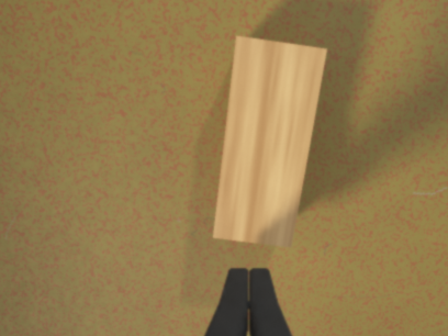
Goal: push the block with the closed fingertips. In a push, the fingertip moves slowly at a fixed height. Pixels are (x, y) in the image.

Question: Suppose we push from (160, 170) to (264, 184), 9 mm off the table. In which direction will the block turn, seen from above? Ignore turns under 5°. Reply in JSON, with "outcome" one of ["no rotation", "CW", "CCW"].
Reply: {"outcome": "CCW"}
